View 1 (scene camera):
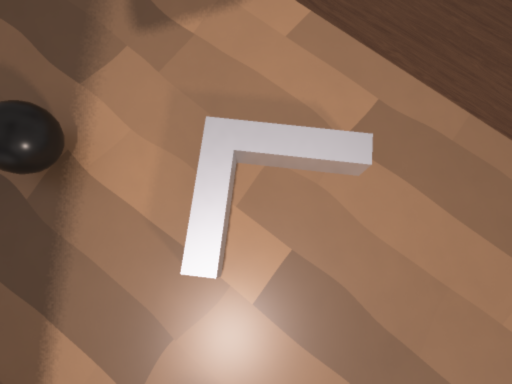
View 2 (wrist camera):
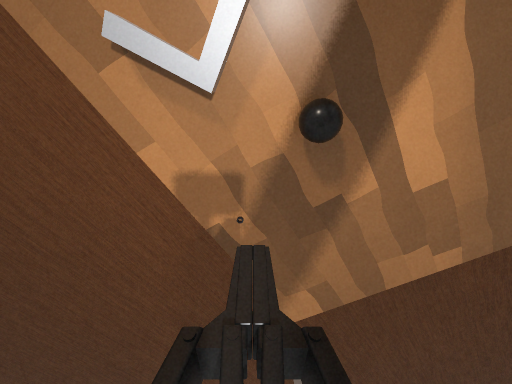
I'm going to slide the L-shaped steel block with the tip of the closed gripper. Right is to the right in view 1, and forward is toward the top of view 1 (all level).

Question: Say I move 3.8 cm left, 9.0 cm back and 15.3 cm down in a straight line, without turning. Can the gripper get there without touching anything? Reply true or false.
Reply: false
